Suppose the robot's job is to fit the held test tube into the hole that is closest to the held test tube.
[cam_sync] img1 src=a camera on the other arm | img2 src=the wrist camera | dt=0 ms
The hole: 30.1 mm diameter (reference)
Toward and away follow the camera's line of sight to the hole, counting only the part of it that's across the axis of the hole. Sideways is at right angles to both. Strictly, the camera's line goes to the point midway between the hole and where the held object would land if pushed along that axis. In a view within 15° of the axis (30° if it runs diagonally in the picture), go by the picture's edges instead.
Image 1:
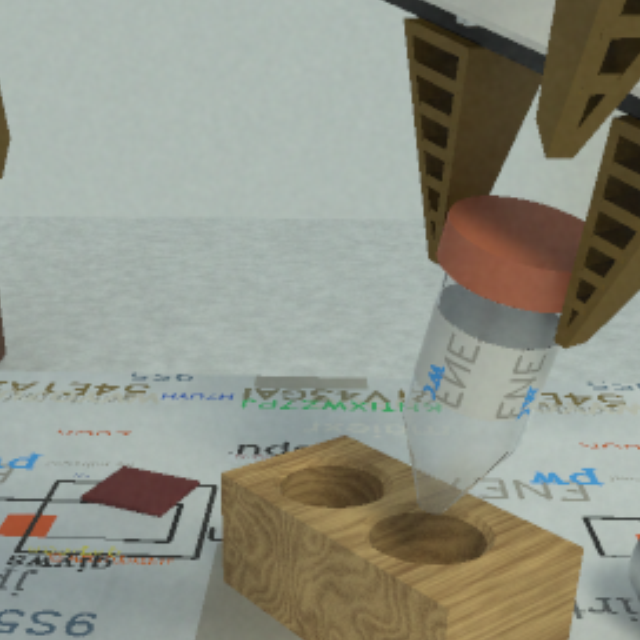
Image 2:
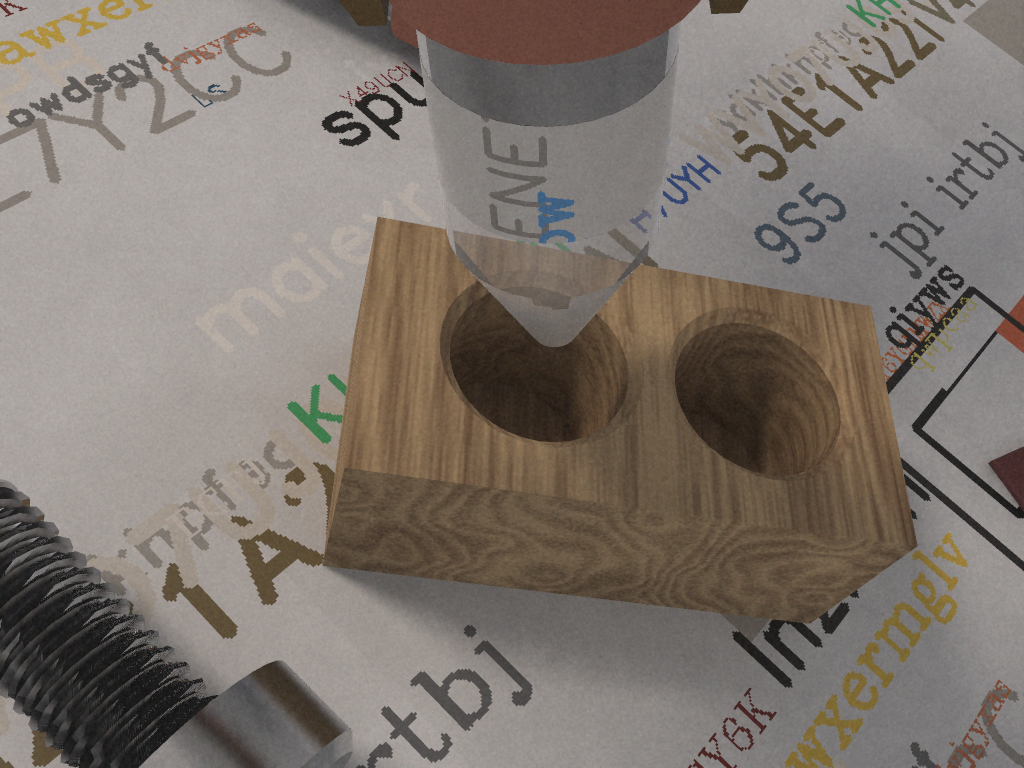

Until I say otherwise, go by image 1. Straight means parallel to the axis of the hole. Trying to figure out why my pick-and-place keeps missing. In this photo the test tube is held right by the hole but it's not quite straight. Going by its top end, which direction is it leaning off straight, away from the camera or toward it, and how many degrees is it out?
Toward the camera, 11.2°
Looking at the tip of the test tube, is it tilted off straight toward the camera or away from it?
Away
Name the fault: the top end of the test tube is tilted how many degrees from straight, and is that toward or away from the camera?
11.2 degrees toward the camera
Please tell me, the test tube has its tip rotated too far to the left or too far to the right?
Too far to the left.
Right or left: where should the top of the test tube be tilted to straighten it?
left
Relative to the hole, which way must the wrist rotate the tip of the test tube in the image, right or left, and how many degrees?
Right, 11.8 degrees
